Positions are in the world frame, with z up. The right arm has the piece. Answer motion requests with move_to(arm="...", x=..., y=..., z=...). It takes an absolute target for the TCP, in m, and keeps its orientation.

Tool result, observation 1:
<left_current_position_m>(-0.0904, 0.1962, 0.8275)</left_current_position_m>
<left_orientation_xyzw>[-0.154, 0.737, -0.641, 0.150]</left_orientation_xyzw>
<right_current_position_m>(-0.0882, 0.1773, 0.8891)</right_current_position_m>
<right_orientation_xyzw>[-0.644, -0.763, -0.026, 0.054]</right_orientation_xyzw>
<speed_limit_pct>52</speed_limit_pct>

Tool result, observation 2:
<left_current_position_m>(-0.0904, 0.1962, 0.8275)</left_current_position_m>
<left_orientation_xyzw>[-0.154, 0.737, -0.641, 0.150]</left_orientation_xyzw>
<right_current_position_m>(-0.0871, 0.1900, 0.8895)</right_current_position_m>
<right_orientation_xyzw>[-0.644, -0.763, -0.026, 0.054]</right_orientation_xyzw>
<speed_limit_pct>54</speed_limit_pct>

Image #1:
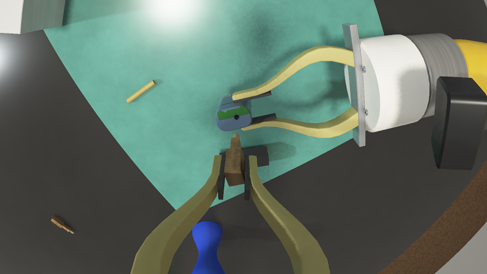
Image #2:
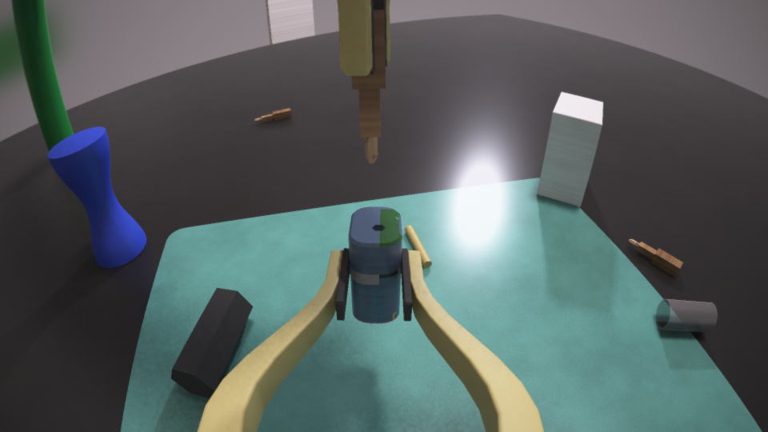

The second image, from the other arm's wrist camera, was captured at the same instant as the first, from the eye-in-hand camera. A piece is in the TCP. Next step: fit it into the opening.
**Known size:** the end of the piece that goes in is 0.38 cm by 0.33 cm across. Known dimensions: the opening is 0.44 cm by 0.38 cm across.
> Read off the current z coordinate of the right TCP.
0.8895
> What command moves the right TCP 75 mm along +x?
move_to(arm="right", x=-0.0121, y=0.1900, z=0.8895)
